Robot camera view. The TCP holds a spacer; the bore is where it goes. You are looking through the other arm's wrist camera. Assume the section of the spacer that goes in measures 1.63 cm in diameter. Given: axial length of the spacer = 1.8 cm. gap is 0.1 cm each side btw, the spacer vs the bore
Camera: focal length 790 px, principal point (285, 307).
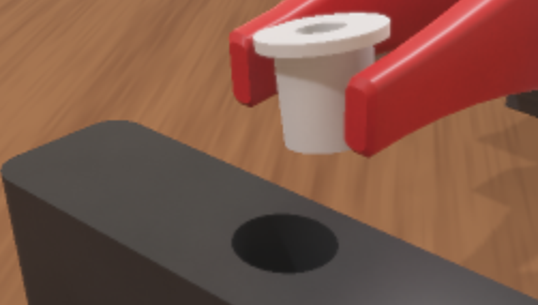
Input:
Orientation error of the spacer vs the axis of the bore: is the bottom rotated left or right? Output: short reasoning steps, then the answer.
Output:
Bottom at (331, 137)
10 mm back along its center line: (326, 79)
If it were straight, that would be at (336, 81)
The difference has a component of 10.4 px left
At about 6.05 px/mm, that's 10.4 / 6.05 = 1.7 mm
Its rear end leans asin(1.7 / 10) = 10° that way, so its bottom points right
Answer: right
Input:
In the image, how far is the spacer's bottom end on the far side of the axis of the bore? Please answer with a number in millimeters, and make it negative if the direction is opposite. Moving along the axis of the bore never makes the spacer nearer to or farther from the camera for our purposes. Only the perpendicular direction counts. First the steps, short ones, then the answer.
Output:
Bottom at (331, 137), bore at (285, 242)
Gap along the axis ≈ 13.8 mm
Pushed straight in, it lands at (326, 206)
Its miss has a component of 37.8 px farther from the camera
Scale that way ≈ 3.03 px/mm
Offset = 37.8 / 3.03 = 12.5 mm
Answer: 12.5
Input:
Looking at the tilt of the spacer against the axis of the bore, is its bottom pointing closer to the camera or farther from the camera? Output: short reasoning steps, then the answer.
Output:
If it were straight, the spacer would be seen about 64° from end-on
It's seen about 72° from end-on
Its rear end leans 72 - 64 = 8° farther from the camera, so its bottom points closer to the camera
Answer: closer
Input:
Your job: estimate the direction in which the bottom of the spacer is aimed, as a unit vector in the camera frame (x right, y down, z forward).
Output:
[0.13, 0.86, 0.49]
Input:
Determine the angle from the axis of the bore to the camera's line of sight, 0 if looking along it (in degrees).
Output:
56
